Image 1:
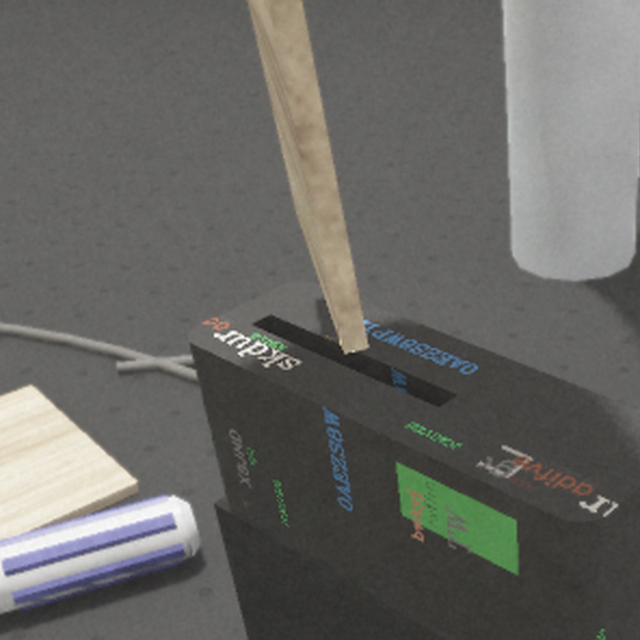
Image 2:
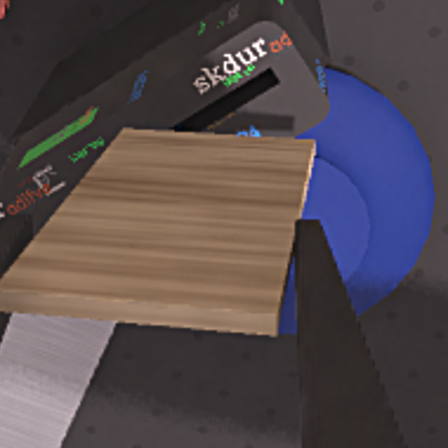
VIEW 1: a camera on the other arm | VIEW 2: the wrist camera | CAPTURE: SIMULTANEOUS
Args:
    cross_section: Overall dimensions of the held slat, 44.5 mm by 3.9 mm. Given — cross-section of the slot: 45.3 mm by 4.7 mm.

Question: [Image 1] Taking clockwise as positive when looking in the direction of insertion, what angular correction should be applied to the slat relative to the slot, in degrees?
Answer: -34°

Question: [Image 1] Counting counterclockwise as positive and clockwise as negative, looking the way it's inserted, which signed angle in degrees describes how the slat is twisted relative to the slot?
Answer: -34°

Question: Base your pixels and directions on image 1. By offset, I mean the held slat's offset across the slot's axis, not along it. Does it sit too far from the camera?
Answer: Yes.

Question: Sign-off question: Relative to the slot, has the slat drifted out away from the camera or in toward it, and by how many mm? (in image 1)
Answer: Out away from the camera, 5.6 mm

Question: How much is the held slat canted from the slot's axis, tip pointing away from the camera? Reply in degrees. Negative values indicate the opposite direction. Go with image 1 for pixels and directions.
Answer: 7

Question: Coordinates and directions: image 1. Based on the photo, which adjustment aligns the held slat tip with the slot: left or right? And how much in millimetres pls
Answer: 1.2 mm right

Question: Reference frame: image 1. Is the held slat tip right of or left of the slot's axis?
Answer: left
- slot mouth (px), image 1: [348, 357]
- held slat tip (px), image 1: [329, 275]
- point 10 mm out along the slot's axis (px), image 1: [341, 304]
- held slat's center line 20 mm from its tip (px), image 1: [305, 162]
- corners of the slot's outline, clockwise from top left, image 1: [250, 324], [270, 314], [458, 394], [438, 407]
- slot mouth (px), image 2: [196, 122]
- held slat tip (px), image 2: [217, 141]
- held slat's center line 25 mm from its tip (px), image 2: [197, 181]
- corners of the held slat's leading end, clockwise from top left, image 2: [123, 128], [314, 139], [314, 155], [124, 143]
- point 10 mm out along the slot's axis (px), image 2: [194, 139]
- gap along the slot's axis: 12.6 mm
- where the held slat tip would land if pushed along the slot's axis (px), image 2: [220, 120]
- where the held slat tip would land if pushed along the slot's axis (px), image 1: [339, 342]

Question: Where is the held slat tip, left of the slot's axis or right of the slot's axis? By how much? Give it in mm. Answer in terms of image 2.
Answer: 5.5 mm right
